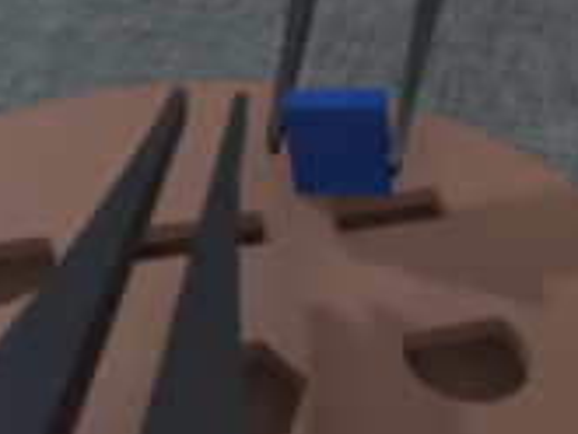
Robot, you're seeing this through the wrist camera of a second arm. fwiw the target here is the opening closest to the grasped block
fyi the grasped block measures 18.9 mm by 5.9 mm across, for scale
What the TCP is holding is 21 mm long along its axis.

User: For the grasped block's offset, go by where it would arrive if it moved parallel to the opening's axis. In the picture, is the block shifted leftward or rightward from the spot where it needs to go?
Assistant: It's shifted leftward.
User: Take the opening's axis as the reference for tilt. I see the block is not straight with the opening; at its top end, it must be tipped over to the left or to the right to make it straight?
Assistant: It must be tipped to the right.
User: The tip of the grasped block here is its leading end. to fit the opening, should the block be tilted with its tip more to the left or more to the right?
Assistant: left
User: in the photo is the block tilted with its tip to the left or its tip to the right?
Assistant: right
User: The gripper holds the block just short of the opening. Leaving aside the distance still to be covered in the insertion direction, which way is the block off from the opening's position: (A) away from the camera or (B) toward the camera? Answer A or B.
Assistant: A
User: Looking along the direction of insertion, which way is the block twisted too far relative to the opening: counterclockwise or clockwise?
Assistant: clockwise
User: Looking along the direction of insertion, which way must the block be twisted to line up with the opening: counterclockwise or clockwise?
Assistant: counterclockwise
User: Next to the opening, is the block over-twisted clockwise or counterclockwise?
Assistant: clockwise
